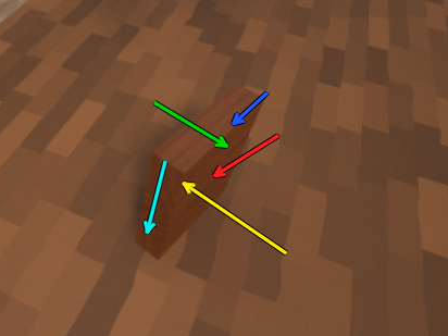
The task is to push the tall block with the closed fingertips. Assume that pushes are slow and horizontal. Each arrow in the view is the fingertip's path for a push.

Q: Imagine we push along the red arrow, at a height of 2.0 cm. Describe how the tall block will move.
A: It slides along with almost no turn.
